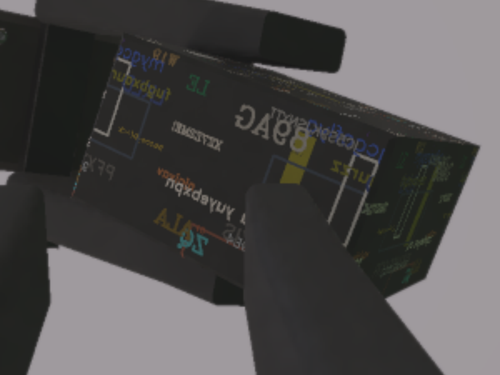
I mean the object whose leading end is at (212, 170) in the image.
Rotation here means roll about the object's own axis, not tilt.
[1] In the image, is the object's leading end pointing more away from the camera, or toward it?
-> toward
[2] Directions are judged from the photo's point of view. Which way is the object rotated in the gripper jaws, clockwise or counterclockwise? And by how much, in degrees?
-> clockwise, 10.0°
